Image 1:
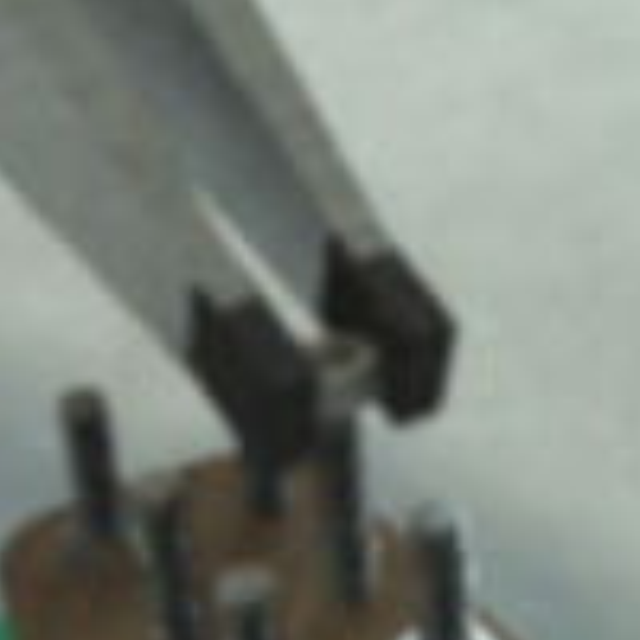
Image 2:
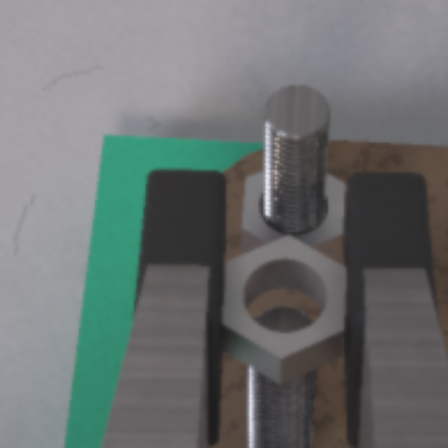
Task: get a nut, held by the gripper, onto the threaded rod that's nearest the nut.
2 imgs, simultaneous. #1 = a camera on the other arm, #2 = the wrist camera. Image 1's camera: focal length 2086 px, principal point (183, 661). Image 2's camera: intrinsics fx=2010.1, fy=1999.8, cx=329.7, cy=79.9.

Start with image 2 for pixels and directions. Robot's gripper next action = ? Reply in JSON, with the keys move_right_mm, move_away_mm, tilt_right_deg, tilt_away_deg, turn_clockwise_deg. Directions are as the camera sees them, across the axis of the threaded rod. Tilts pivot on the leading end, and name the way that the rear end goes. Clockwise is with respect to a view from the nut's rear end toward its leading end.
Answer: {"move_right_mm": 0.0, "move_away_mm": 0.3, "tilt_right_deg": 0, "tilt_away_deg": 0, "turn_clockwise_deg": 0}
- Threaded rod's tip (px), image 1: (334, 422)
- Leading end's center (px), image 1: (330, 399)
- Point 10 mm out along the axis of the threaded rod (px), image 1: (325, 339)
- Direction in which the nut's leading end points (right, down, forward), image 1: [0.13, 0.80, 0.58]
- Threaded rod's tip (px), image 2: (283, 336)
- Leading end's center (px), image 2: (284, 324)
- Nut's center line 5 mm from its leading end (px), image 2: (284, 296)
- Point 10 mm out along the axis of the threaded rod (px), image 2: (285, 279)
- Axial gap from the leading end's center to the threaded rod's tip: 3 mm
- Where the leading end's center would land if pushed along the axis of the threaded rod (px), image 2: (283, 339)
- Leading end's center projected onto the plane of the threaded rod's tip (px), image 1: (332, 421)
